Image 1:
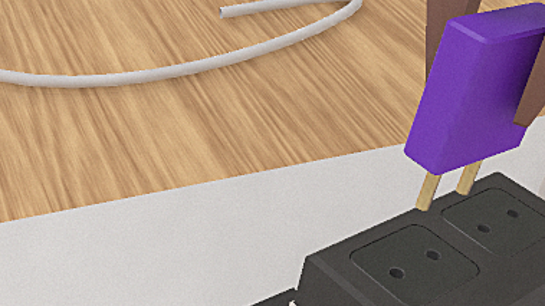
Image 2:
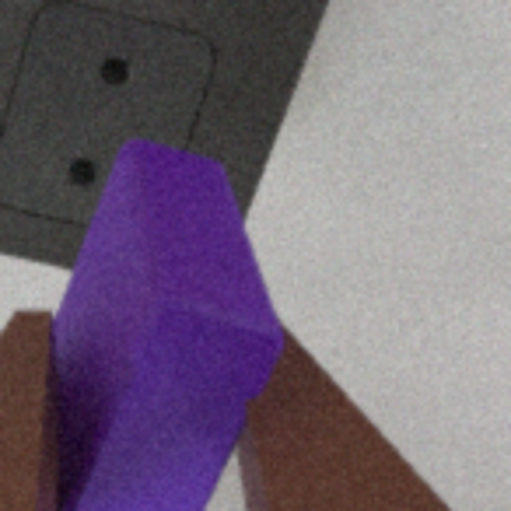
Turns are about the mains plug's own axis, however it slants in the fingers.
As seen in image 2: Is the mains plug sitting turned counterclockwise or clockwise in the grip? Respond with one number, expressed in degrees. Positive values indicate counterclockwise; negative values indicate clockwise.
-23
